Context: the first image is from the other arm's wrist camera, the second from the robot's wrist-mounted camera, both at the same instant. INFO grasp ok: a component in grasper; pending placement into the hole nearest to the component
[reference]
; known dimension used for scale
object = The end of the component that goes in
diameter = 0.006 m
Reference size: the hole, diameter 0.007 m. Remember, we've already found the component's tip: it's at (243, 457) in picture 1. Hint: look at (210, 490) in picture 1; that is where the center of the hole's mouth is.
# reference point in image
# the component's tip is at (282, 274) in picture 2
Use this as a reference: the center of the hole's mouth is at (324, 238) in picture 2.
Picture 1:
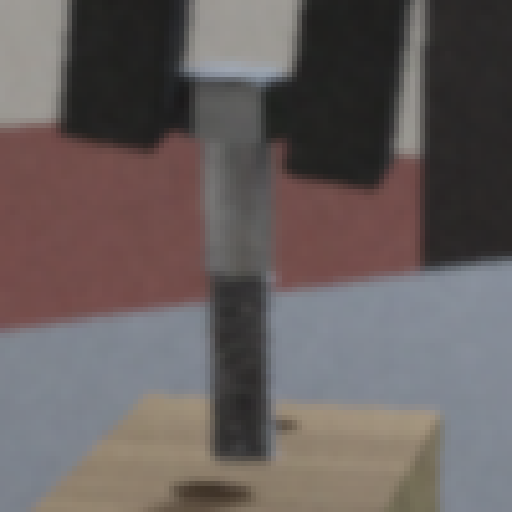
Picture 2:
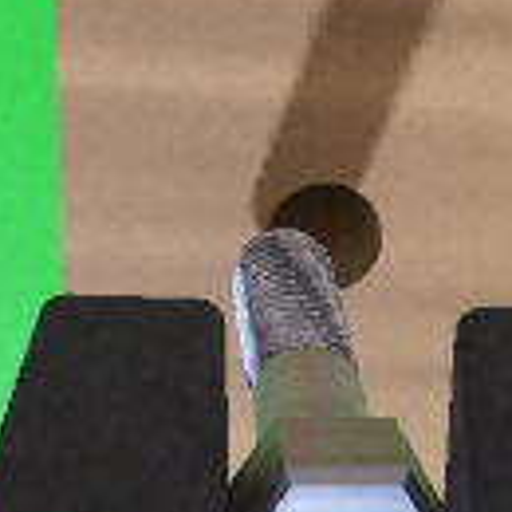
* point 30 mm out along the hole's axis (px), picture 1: (204, 128)
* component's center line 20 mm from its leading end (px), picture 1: (238, 218)
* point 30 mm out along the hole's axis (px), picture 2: (388, 501)
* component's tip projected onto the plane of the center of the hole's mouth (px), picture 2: (278, 255)
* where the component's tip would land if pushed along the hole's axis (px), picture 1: (243, 489)

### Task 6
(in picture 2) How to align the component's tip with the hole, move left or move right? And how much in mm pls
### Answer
2.9 mm right

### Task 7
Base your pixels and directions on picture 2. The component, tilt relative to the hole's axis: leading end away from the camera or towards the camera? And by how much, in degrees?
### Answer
1° away

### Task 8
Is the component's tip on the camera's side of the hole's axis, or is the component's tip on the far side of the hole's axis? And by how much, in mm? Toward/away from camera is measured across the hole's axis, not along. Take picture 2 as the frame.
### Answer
0.4 mm to the far side
